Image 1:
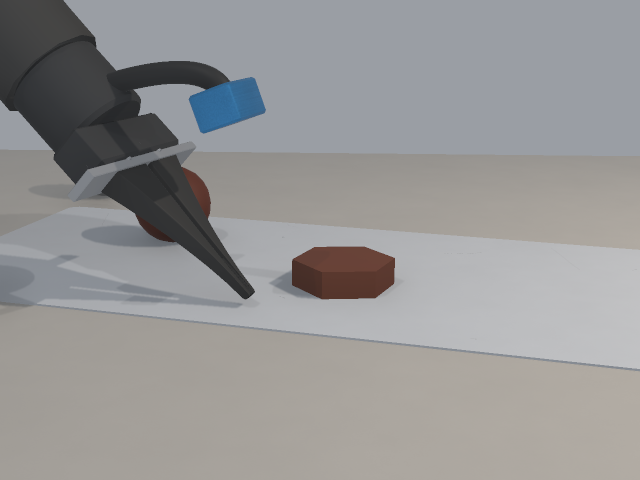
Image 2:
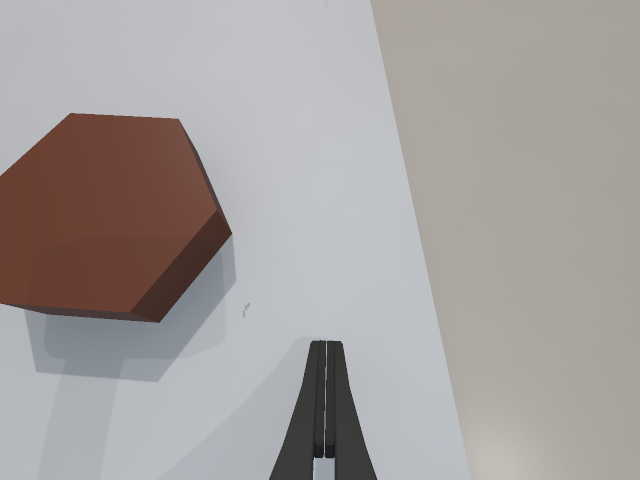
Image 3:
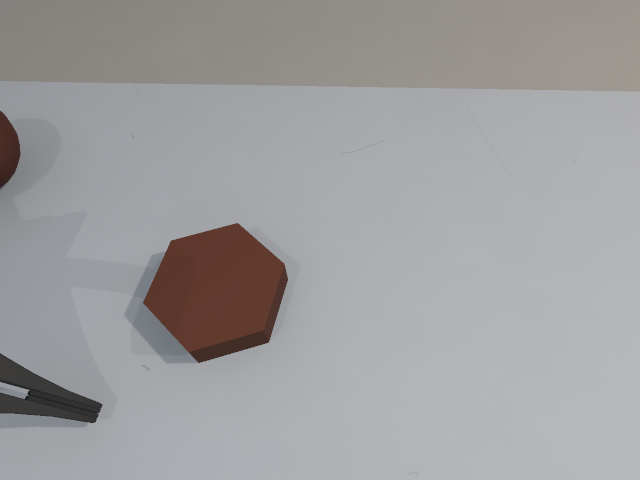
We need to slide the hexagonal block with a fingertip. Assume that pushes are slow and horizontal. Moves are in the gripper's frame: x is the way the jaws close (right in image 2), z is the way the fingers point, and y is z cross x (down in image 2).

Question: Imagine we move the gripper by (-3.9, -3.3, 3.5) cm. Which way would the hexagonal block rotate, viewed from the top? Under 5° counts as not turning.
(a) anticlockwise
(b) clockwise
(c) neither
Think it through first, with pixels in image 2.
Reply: The push goes from (326, 346) to (208, 188).
In image 2, it goes mostly up.
The center of mass is at (113, 215). Projected to the push's height, it's at (117, 218).
The push's line passes right of the center of mass.
Pushing up, right of the center of mass, turns it counterclockwise.
Answer: a

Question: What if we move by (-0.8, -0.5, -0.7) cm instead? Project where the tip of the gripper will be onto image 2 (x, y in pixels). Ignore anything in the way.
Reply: (295, 350)

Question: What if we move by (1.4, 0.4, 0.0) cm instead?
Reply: (376, 359)

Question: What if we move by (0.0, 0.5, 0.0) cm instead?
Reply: (326, 361)
